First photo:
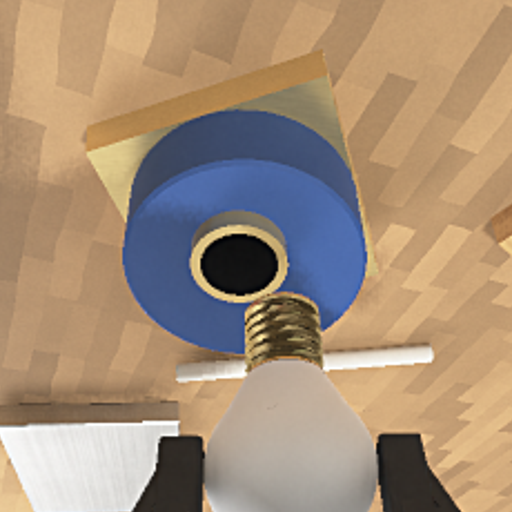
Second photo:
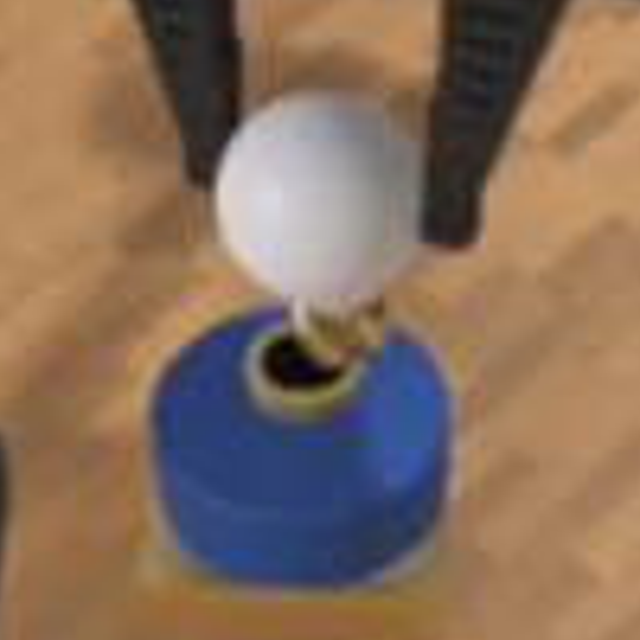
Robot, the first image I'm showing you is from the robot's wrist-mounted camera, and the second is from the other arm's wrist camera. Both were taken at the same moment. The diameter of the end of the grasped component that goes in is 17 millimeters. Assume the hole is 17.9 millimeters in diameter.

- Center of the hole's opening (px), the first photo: (239, 265)
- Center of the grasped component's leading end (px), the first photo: (281, 313)
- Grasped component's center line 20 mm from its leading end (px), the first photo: (286, 392)
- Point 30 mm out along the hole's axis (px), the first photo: (240, 362)
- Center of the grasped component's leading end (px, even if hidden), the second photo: (343, 329)
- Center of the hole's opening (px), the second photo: (304, 361)
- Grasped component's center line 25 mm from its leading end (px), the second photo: (330, 245)
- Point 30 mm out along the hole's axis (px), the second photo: (298, 241)
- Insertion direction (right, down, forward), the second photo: [0.00, 0.68, 0.74]
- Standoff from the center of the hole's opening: 13 mm
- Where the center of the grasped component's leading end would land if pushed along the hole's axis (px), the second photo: (344, 380)
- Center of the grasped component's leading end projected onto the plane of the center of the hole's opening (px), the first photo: (279, 272)

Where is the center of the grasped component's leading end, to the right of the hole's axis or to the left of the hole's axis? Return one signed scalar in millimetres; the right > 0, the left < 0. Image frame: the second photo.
+7

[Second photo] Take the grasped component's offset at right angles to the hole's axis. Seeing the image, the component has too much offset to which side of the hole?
The right

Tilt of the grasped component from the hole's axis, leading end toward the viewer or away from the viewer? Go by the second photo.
Away

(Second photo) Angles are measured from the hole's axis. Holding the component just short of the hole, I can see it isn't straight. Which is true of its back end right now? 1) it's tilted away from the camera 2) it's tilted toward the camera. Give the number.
2

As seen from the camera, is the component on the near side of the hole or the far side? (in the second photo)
near

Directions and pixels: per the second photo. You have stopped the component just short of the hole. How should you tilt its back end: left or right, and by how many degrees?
Right, 4°

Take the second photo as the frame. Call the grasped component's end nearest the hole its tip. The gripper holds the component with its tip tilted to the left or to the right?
The tip is tilted to the right.

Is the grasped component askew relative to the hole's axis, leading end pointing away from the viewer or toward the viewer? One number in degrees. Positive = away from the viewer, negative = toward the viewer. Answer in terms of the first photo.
-12

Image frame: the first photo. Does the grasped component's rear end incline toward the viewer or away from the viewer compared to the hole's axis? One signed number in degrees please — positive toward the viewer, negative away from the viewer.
-12
